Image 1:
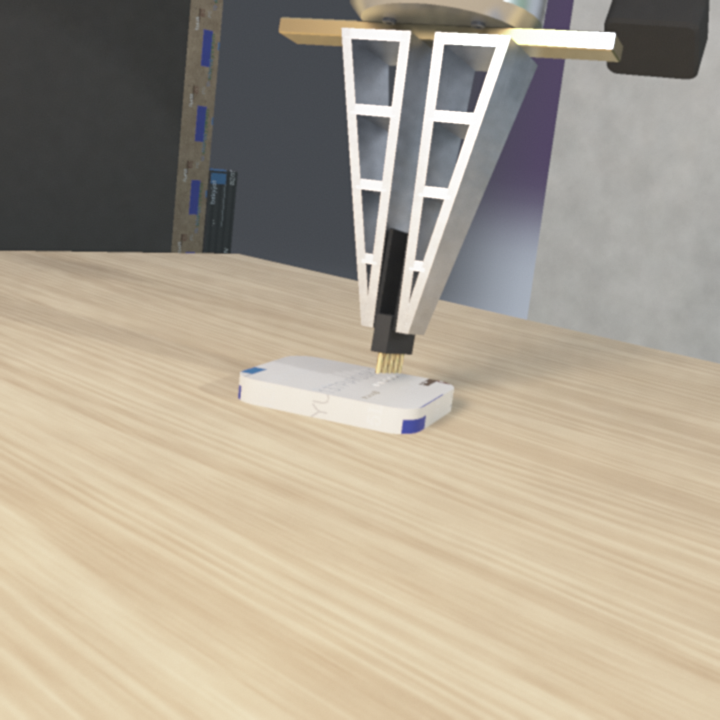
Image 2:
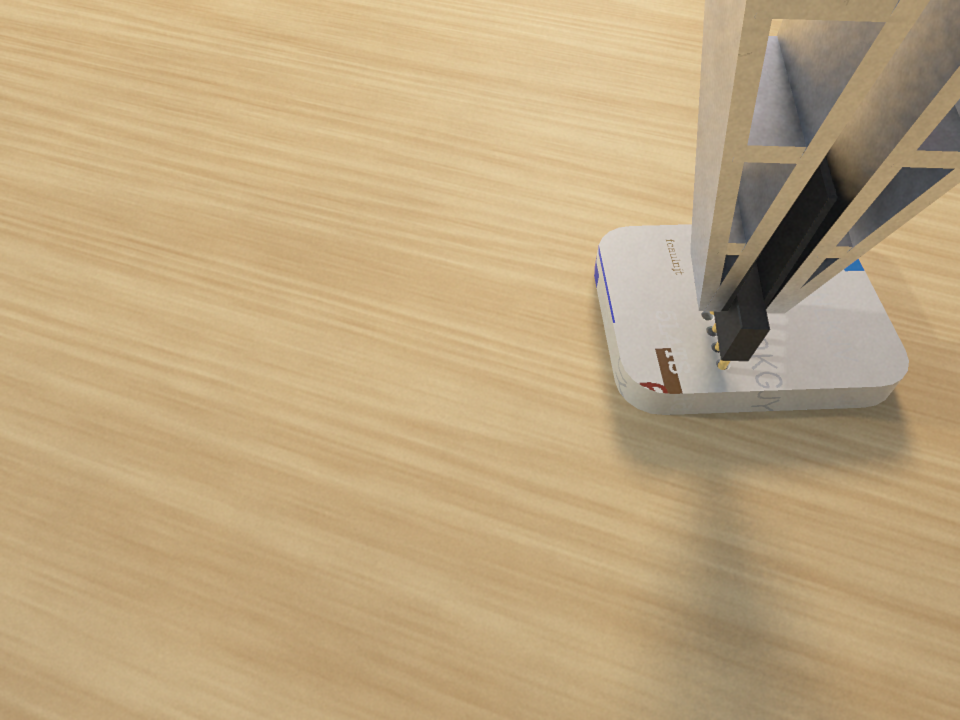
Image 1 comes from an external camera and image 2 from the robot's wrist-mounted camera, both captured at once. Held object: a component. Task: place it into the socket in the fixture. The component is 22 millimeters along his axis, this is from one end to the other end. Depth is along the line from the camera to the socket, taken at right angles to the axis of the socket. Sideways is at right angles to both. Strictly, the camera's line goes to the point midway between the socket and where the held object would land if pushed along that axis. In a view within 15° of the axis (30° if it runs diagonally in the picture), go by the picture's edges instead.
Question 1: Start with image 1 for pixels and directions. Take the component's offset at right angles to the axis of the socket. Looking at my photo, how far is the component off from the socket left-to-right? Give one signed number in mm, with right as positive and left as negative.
+0.7 mm

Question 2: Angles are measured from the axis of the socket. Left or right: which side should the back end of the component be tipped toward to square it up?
Left

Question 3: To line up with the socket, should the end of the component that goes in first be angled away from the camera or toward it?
away

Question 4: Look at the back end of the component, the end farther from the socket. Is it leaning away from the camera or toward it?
Away

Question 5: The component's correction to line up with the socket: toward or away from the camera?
Toward

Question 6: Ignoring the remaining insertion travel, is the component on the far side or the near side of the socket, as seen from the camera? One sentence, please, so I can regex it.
It is on the far side.

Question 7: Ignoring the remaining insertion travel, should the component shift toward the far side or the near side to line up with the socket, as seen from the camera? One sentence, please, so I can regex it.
It should shift toward the near side.
